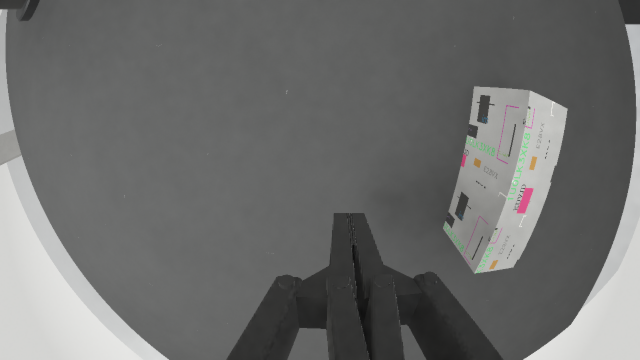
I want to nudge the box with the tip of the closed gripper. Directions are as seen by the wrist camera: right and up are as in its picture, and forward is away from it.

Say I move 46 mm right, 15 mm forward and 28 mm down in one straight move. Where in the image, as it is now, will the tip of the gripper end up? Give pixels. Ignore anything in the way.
[420, 266]

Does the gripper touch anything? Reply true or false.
false

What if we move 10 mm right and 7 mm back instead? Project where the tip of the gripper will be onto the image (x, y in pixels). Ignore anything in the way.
[372, 231]
